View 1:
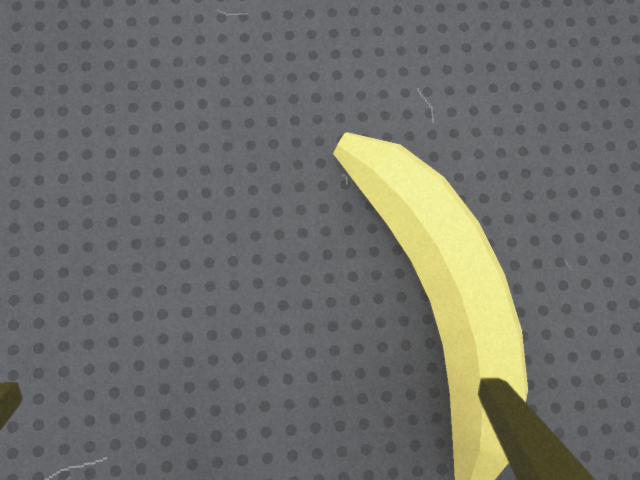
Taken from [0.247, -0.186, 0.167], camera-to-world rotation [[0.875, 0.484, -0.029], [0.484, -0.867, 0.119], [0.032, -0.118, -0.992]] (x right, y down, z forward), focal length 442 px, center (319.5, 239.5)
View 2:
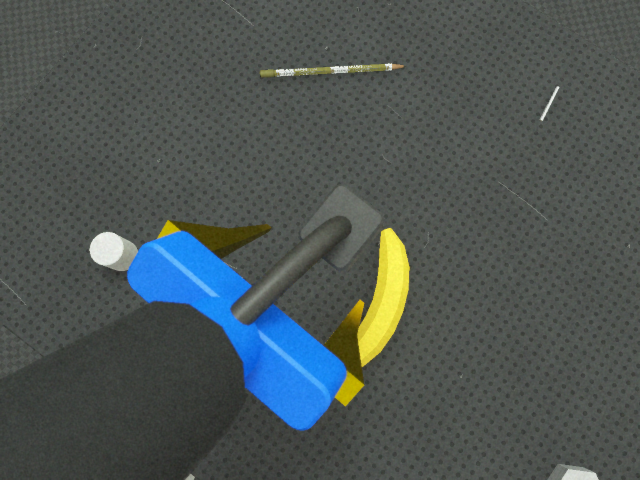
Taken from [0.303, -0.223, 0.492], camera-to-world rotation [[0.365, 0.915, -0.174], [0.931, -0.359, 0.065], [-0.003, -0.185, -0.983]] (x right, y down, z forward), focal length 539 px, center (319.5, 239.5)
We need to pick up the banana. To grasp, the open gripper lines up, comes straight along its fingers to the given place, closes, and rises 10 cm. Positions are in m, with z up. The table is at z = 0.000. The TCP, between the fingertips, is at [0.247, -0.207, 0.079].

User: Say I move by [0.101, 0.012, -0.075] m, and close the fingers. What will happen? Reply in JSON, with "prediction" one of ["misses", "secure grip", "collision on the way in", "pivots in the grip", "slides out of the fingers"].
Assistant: {"prediction": "secure grip"}
